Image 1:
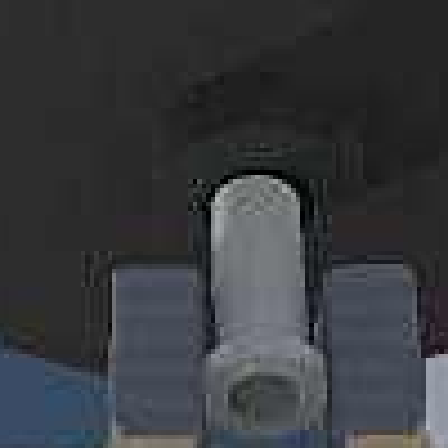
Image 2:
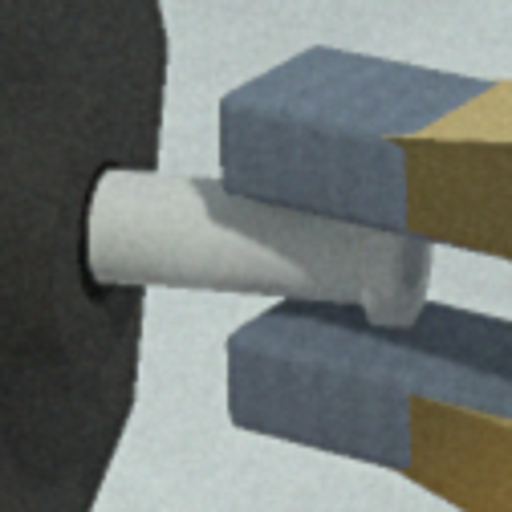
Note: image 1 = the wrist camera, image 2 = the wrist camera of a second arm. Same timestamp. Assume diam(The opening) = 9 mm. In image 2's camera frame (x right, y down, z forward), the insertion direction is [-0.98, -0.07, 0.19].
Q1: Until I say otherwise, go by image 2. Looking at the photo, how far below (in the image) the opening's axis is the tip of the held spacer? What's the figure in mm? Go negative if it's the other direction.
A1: -0.4
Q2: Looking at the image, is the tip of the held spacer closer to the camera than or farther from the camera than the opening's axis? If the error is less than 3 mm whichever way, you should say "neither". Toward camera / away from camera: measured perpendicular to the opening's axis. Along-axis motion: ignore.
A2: neither
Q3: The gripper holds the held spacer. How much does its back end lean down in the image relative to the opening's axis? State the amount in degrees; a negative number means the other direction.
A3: -1
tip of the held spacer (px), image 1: [255, 207]
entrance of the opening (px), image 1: [258, 208]
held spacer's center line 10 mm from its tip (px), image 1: [259, 299]
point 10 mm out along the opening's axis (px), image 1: [264, 300]
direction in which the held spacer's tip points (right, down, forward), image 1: [0.01, -0.61, 0.79]
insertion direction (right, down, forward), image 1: [0.00, -0.61, 0.79]
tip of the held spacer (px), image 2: [108, 226]
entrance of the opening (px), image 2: [103, 231]
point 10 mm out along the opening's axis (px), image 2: [257, 245]
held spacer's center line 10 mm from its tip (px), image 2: [262, 238]
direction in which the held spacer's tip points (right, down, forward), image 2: [-0.98, -0.06, 0.19]
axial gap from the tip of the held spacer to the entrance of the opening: 0.2 mm
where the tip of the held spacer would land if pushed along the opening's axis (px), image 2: [105, 225]
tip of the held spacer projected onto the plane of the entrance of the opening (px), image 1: [255, 205]
